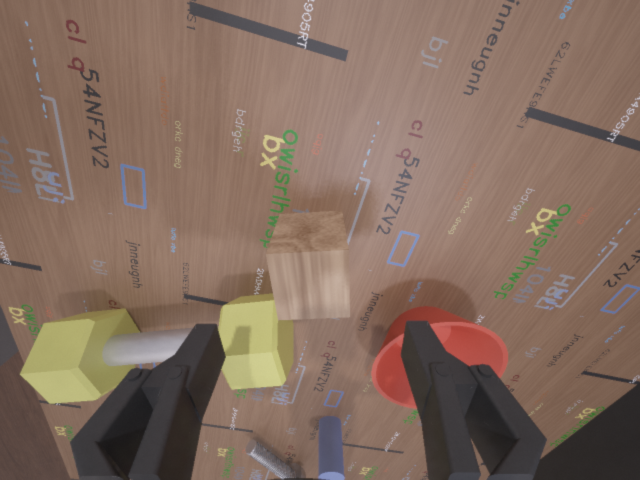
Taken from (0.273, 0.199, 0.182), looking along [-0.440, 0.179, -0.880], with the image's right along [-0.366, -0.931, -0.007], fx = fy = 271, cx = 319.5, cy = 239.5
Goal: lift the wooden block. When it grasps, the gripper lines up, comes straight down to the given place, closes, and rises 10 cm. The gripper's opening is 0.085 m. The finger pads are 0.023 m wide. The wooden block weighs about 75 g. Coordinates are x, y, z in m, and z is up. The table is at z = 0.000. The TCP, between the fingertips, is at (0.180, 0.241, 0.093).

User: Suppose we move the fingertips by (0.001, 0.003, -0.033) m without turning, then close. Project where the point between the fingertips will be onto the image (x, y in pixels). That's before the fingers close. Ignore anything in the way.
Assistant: (307, 293)

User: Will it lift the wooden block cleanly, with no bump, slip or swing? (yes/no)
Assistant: no

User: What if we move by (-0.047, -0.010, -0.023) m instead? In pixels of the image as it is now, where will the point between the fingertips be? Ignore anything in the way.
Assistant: (357, 356)

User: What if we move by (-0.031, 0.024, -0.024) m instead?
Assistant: (295, 351)

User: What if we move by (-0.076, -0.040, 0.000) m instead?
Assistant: (427, 410)

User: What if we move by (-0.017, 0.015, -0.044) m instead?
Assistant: (303, 307)
